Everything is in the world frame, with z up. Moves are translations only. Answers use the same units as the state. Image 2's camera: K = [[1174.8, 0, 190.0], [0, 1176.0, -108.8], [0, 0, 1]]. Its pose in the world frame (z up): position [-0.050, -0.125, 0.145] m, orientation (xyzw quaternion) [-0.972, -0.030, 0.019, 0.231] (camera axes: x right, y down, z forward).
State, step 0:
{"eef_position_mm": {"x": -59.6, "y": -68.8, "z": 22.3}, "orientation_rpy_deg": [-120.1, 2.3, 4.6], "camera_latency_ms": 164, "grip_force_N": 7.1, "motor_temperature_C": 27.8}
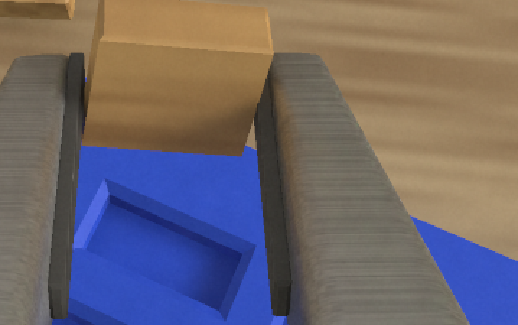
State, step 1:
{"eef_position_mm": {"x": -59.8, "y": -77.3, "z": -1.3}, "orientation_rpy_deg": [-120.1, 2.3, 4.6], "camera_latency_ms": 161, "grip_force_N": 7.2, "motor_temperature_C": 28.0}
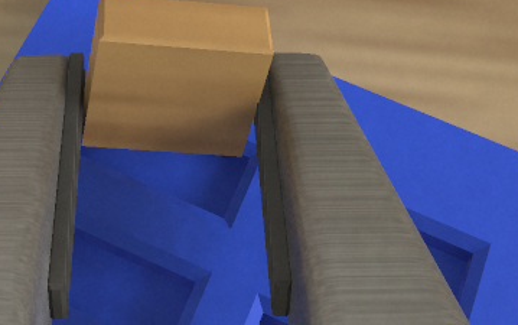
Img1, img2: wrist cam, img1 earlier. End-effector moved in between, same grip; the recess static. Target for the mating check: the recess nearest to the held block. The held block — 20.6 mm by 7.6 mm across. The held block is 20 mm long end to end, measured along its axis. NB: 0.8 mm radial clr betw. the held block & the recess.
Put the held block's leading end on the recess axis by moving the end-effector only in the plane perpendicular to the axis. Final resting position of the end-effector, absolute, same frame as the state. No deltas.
{"x": -59.6, "y": -77.3, "z": -1.3}
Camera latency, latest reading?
161 ms
